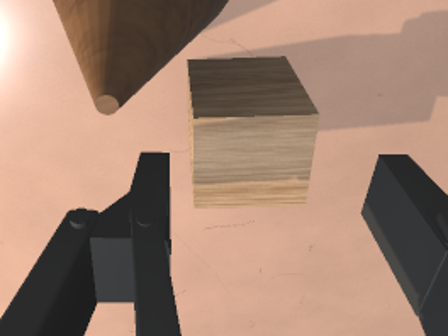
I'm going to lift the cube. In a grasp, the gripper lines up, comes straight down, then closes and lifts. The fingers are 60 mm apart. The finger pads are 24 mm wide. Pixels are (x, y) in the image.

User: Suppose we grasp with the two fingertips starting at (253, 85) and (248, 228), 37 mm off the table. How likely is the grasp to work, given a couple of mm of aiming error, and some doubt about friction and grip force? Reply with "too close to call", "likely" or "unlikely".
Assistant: too close to call
